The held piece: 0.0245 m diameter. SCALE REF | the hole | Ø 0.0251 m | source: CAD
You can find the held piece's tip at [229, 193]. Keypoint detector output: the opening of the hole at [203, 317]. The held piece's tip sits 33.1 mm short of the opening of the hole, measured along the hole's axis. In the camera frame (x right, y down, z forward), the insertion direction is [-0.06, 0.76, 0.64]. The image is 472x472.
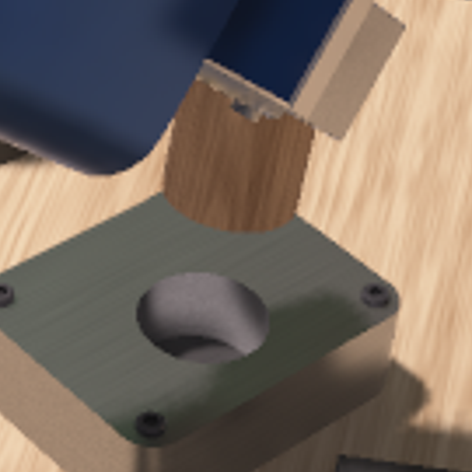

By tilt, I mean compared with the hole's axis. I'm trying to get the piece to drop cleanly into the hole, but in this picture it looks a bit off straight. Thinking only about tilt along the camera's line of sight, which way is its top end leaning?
Away from the camera
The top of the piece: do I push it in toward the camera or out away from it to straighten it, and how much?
In toward the camera, 7 degrees
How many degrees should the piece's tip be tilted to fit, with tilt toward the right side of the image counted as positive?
5°
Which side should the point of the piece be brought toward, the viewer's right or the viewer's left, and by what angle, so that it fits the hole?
The viewer's right, 5°
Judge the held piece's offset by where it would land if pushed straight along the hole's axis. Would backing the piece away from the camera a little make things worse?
No
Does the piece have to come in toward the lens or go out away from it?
out
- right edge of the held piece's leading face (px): [297, 206]
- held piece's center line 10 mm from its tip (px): [239, 146]
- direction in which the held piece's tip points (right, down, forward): [-0.15, 0.82, 0.55]
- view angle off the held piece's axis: 58°
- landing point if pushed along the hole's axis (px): [213, 331]
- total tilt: 9°
